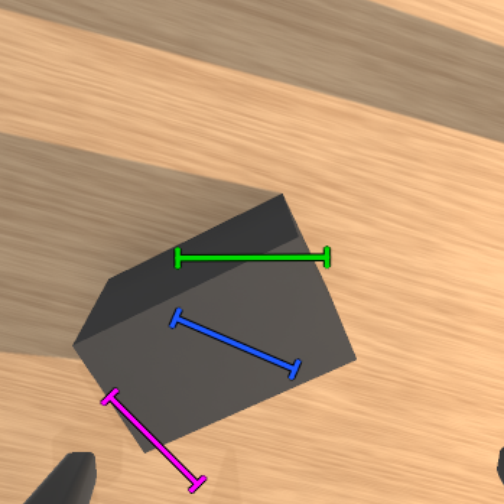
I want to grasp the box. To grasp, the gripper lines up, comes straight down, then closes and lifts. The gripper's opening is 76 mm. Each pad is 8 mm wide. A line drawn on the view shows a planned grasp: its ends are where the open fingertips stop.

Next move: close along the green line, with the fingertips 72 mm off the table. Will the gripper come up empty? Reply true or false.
true
